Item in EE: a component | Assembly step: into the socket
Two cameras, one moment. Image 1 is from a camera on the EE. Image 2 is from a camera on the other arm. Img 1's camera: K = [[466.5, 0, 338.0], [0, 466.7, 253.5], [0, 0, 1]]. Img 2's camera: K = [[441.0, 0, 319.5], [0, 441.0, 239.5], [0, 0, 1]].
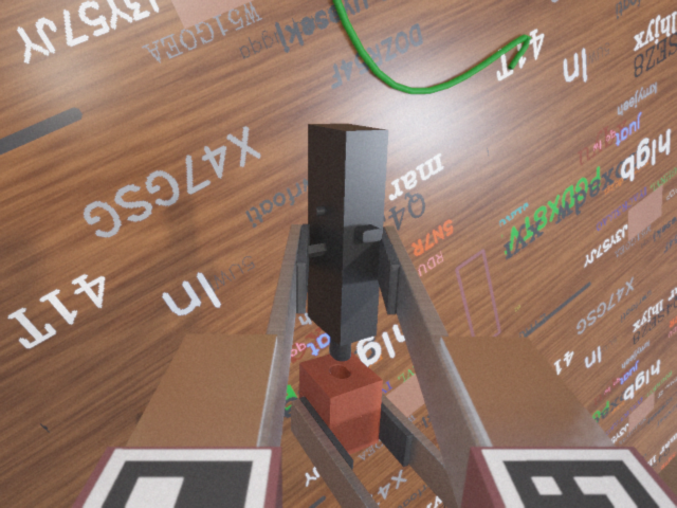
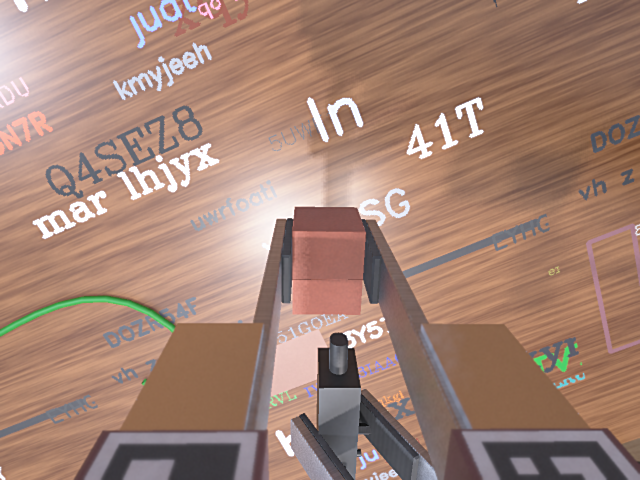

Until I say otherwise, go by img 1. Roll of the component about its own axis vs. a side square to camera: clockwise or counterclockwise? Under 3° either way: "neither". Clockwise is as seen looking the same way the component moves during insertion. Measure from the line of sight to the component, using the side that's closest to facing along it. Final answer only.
Counterclockwise

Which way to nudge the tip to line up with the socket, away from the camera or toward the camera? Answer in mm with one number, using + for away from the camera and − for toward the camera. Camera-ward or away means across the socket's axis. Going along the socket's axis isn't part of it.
+7.4

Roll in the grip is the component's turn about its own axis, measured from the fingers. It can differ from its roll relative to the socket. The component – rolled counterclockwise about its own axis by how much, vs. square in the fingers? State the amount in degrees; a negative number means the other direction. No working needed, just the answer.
+29

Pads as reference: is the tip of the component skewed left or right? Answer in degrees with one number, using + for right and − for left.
0
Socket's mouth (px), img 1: (339, 371)
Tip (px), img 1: (339, 354)
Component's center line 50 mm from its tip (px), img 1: (344, 184)
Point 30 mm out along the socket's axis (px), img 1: (342, 283)
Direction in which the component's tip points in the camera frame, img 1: [-0.02, 0.94, 0.34]
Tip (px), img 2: (339, 339)
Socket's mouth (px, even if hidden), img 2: (325, 296)
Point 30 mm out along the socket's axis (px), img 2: (322, 379)
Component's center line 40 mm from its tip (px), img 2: (335, 444)
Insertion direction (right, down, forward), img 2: [0.02, -0.93, -0.37]
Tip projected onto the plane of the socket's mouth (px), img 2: (340, 307)
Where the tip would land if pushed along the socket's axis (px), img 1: (338, 385)
